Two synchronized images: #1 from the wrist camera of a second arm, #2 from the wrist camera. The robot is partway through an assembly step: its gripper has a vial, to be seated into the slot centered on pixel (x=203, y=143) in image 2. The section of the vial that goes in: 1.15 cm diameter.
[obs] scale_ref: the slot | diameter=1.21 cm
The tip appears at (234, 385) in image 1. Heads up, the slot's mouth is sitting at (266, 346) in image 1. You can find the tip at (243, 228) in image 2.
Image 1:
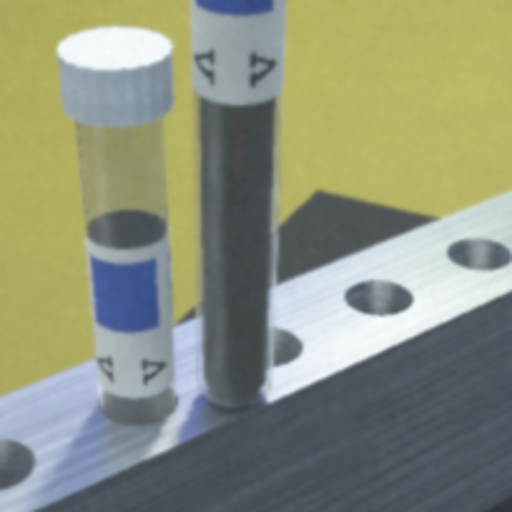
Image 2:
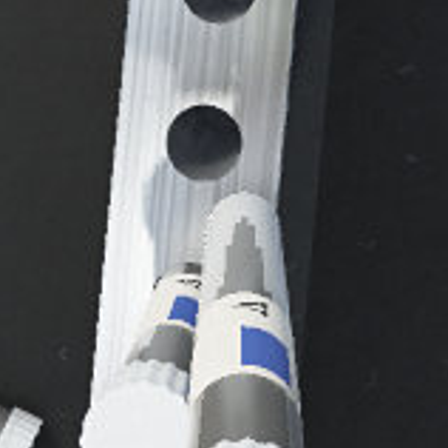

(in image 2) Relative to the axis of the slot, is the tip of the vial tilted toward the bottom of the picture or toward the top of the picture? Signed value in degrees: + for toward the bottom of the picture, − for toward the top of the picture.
-1.7

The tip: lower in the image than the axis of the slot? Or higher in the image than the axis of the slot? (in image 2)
lower

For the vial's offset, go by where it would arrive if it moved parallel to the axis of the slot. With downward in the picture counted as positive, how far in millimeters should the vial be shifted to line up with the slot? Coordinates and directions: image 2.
-13 mm

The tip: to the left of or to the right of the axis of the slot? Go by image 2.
right

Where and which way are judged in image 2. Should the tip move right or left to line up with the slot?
left

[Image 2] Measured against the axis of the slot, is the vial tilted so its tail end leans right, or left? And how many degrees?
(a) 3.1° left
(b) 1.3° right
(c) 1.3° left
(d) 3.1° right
d

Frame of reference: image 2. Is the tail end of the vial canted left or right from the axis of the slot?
right
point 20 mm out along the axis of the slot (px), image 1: (267, 238)
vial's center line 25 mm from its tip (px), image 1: (236, 247)
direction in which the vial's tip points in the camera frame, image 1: [-0.02, 0.77, 0.64]
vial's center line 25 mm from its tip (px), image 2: (243, 277)
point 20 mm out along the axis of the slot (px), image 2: (192, 167)
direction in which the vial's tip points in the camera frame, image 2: [0.00, 0.00, 1.00]
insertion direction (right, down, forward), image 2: [0.05, 0.03, 1.00]
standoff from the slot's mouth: 2 mm
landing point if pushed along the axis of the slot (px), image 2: (244, 225)
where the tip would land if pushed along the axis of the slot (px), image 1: (235, 395)
